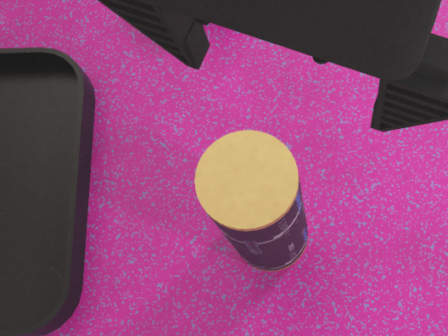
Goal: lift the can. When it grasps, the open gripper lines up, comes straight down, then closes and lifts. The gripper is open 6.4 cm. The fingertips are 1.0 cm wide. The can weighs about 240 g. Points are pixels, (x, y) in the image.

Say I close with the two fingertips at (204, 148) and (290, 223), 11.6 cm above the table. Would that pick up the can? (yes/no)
yes
